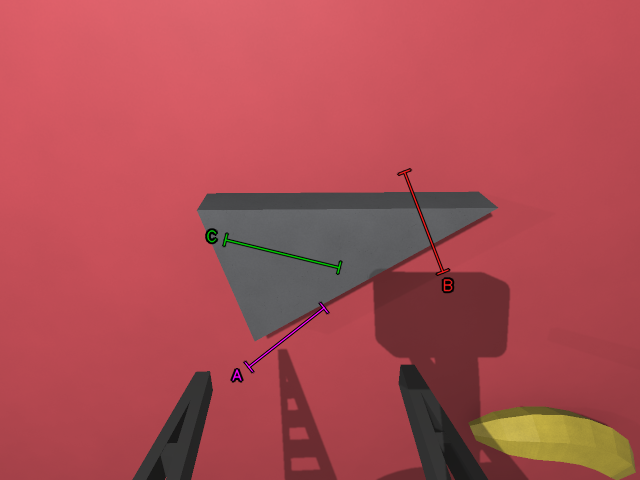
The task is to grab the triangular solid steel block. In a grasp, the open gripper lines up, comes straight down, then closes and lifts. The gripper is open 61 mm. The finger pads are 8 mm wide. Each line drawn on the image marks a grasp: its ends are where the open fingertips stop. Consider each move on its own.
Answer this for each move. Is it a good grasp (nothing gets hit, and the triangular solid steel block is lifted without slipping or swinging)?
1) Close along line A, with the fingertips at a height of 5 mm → No.
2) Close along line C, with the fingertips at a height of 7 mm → No.
